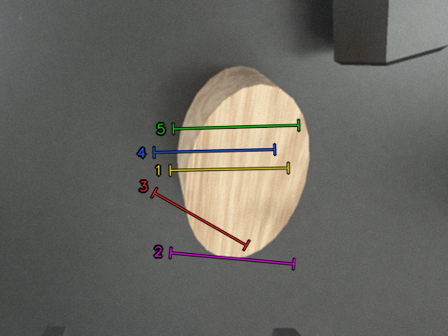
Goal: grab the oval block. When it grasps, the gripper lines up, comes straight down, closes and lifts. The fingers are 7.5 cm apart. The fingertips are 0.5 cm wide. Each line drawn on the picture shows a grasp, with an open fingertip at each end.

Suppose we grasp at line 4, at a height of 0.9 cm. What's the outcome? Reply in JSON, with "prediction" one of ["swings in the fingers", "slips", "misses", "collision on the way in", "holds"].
{"prediction": "collision on the way in"}
